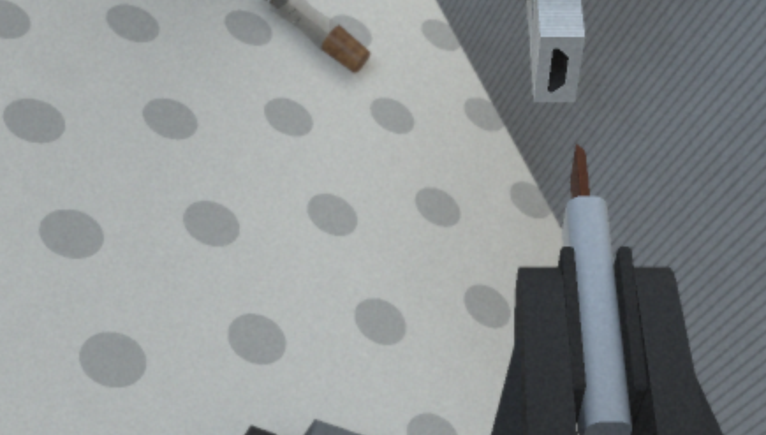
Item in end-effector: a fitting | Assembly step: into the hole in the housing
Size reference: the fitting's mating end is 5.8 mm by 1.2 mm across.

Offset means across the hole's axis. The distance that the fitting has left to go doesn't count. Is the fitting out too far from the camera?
Yes
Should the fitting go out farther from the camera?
No
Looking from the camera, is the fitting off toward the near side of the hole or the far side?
Far side
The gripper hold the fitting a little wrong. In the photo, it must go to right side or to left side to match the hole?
Left side
